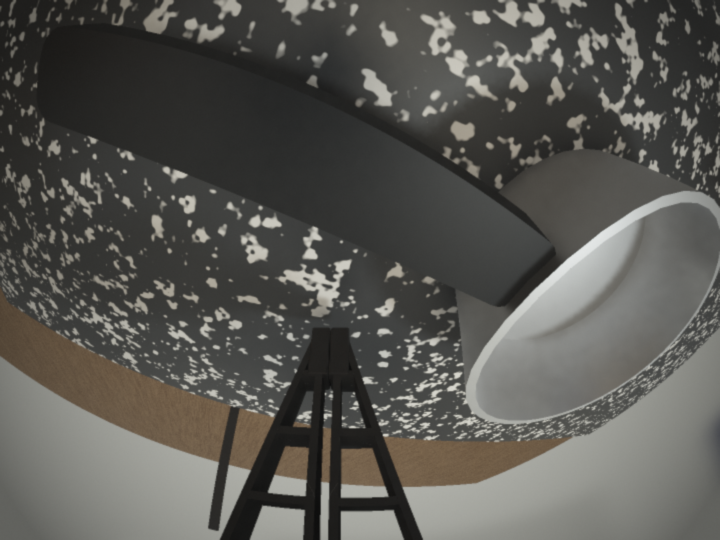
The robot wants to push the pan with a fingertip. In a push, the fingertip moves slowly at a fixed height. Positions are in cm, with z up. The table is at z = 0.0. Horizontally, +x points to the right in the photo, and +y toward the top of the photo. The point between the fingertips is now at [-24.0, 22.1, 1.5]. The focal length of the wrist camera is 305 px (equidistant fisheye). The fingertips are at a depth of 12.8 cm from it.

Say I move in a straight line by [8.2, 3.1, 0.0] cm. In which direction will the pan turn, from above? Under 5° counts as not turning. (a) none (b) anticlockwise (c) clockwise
a

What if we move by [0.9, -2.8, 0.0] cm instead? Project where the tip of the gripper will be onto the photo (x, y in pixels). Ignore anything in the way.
[354, 370]

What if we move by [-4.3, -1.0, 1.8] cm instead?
[235, 379]

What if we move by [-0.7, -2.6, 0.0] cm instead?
[321, 369]

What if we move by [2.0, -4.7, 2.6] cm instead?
[377, 432]
